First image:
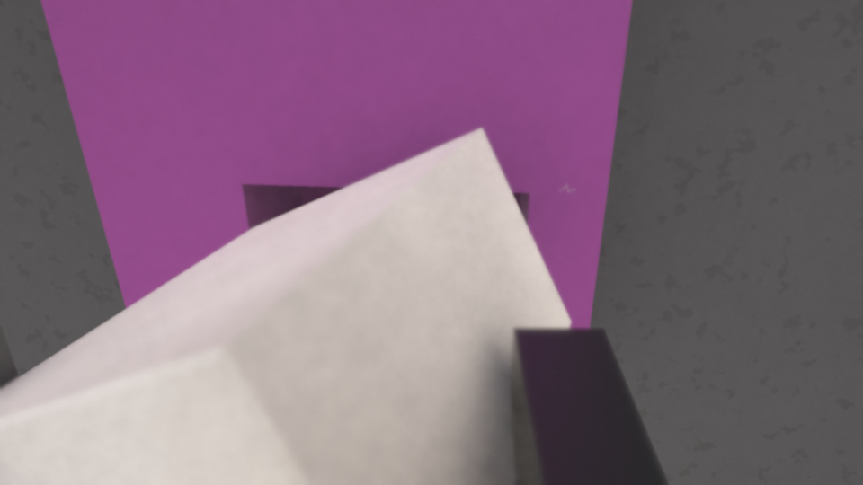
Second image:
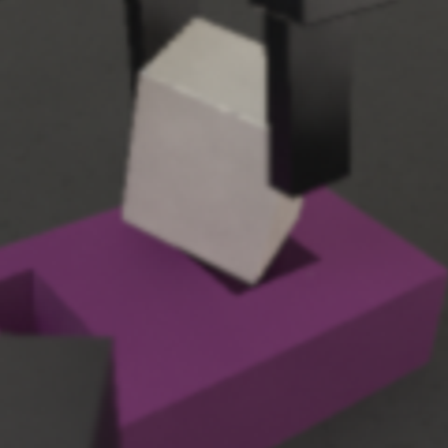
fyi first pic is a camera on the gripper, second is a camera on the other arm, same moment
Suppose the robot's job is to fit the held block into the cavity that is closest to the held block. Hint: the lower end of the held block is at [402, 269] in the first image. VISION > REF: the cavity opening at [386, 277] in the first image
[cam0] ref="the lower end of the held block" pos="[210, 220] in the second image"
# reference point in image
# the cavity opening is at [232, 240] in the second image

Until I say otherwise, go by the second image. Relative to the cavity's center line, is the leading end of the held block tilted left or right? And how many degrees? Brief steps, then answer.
Leading end at [210, 220]
50 mm back along its center line: [238, 92]
If it were straight, that would be at [217, 66]
The difference has a component of 22.3 px right
At about 3.74 px/mm, that's 22.3 / 3.74 = 6.0 mm
Its rear end leans asin(6.0 / 50) = 7° that way, so its leading end points left
So: Left, 7 deg

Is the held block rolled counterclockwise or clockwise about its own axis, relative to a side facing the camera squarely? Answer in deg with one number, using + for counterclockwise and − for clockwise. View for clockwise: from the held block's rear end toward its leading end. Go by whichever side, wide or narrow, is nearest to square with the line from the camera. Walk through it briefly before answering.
Across its leading end, its midline runs from [149, 190] to [273, 250]
Square to the camera, that would run from [141, 205] to [279, 235]
So it's rolled about 18° clockwise
So: -18

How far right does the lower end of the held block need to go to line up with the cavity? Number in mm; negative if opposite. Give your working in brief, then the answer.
Leading end at [210, 220], cavity at [232, 240]
Gap along the axis ≈ 7.2 mm
Pushed straight in, it lands at [209, 240]
Its miss has a component of 23.0 px left
Scale that way ≈ 3.31 px/mm
Offset = 23.0 / 3.31 = 6.9 mm
So: 6.9

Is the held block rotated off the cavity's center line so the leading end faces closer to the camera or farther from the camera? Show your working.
If it were straight, the held block would be seen about 57° from end-on
It's seen about 44° from end-on
Its rear end leans 57 - 44 = 13° closer to the camera, so its leading end points farther from the camera
So: Farther

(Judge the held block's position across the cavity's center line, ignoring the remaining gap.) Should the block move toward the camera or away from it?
away

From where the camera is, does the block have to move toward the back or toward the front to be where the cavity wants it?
back

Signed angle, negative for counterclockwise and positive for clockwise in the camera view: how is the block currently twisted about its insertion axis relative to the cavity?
-28°

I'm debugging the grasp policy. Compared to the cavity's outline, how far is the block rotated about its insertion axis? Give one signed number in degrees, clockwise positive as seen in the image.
-28°

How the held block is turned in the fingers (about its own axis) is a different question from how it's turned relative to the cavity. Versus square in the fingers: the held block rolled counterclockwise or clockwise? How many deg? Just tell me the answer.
Counterclockwise, 28 deg
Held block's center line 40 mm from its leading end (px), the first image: [250, 435]
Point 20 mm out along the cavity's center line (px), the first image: [364, 349]
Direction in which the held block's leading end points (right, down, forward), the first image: [0.36, -0.40, 0.84]
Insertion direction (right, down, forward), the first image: [0.10, -0.48, 0.87]
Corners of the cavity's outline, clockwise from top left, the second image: [146, 221], [230, 191], [322, 259], [235, 296]
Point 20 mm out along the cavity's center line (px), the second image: [236, 183]
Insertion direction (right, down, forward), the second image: [-0.05, 0.84, 0.55]
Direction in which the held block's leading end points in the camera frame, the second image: [-0.16, 0.67, 0.73]
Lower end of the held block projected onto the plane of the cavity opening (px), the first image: [408, 247]

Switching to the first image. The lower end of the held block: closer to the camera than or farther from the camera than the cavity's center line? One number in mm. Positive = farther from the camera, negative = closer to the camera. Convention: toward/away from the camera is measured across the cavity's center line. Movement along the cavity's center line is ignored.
-6.7

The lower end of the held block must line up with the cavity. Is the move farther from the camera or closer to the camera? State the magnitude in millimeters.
Farther, 6.7 mm

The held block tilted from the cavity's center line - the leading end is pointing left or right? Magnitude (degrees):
Right, 15 deg

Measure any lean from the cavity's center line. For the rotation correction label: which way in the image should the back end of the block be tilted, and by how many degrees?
Right, 15°
